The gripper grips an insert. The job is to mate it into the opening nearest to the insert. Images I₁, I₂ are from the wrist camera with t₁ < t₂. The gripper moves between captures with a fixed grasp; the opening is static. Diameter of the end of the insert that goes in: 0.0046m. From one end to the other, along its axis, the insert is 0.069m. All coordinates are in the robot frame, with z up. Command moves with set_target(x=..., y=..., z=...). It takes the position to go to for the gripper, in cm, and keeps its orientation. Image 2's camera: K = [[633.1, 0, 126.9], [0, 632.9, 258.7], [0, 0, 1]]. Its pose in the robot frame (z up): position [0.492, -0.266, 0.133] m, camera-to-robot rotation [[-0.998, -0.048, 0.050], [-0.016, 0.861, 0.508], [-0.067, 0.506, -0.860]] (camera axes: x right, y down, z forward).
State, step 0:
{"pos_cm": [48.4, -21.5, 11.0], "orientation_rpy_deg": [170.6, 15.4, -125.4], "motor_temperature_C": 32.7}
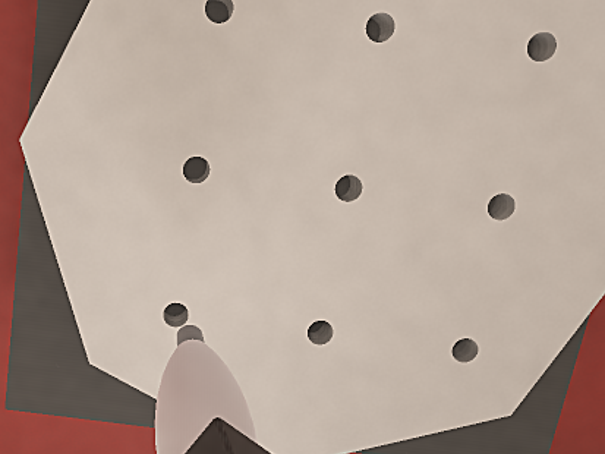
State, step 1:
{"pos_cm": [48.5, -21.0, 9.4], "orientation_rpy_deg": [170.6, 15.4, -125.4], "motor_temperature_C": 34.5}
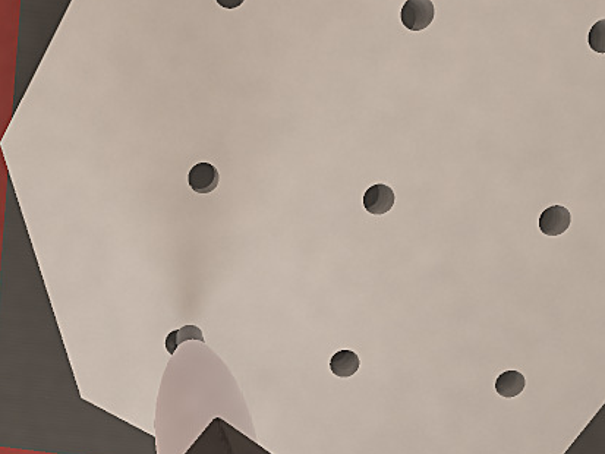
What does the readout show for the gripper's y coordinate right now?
-21.0
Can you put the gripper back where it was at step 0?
set_target(x=48.4, y=-21.5, z=11.0)
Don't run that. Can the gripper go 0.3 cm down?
set_target(x=48.5, y=-21.0, z=9.1)
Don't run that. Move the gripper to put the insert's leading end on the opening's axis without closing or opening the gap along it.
set_target(x=48.6, y=-20.7, z=9.5)
